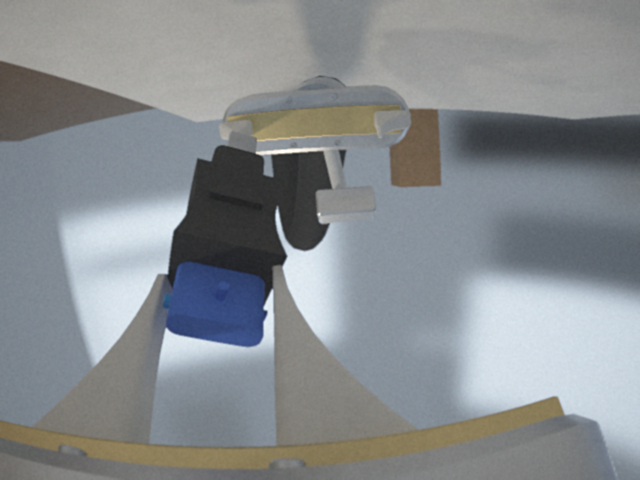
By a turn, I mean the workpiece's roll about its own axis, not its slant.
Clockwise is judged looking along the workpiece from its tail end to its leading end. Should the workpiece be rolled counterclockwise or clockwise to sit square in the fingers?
Counterclockwise
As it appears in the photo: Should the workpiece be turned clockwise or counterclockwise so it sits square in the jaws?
Counterclockwise
